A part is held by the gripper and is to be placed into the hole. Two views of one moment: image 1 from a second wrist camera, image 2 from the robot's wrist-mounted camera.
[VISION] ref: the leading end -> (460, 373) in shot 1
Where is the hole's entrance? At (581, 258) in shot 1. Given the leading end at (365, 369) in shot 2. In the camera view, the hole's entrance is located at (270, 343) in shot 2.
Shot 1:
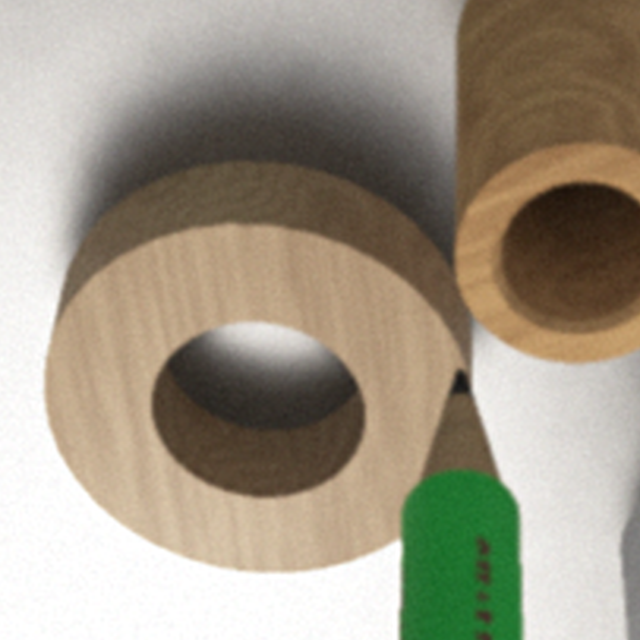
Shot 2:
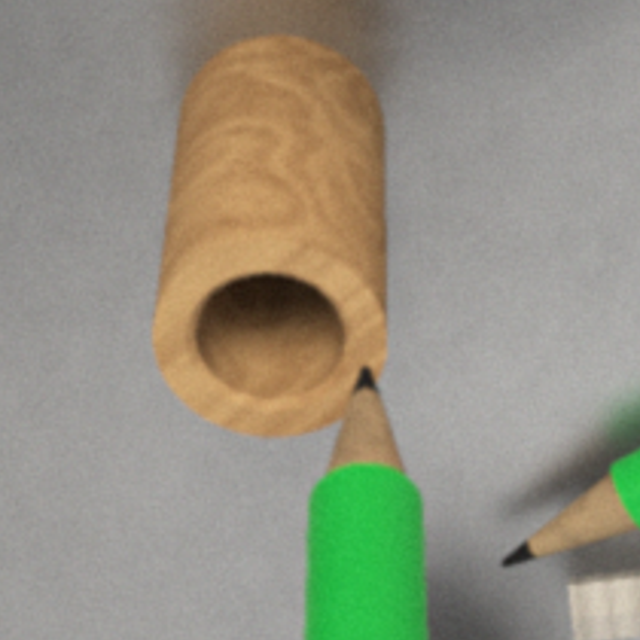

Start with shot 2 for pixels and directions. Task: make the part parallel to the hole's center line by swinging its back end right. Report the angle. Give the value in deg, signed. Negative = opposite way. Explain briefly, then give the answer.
Leading end at (365, 369)
30 mm back along its center line: (365, 593)
If it were straight, that would be at (365, 593)
The difference has a component of 0.0 px left
At about 12.38 px/mm, that's 0.0 / 12.38 = 0.0 mm
Its back end leans asin(0.0 / 30) = 0° that way
Answer: 0

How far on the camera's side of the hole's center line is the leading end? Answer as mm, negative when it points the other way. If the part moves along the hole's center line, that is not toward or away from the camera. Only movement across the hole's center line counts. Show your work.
Shot 2: leading end at (365, 369), hole at (270, 343)
Shot 1: leading end at (460, 373), hole at (581, 258)
Let g be the gap along the axis, d the offset away from shot 2's camera, and s the offset to the right in shot 2
s ≈ 9.1 mm
In shot 2 it looks 1.8 mm out along the axis: 0.58 g + 0.82 d - 0.03 s = 1.8
In shot 1 it looks 8.8 mm out along the axis: 0.54 g - 0.74 d - 0.39 s = 8.8
Solving: g = 13.4 mm, d = -6.9 mm
Answer: 6.9

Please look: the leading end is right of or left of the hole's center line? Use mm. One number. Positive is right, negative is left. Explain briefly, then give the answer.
Leading end at (365, 369), hole at (270, 343)
Gap along the axis ≈ 13.2 mm
Pushed straight in, it lands at (365, 286)
Its miss has a component of 93.8 px right
Scale that way ≈ 10.35 px/mm
Offset = 93.8 / 10.35 = 9.1 mm
Answer: 9.1

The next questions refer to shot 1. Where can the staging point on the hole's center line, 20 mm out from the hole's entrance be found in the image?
(590, 391)

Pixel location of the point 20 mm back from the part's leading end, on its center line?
(460, 521)

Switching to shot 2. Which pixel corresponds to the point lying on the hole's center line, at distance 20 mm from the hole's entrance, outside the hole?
(263, 473)

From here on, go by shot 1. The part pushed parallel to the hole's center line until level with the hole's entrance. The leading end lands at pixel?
(460, 287)
